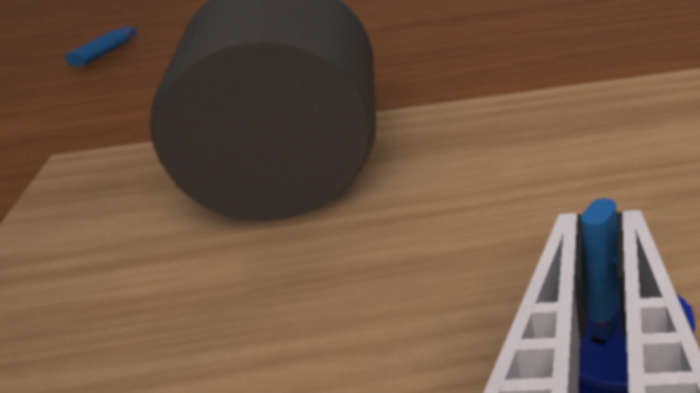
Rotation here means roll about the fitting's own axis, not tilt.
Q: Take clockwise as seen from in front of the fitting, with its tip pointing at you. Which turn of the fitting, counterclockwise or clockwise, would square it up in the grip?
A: clockwise

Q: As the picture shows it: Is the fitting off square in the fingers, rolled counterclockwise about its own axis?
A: no
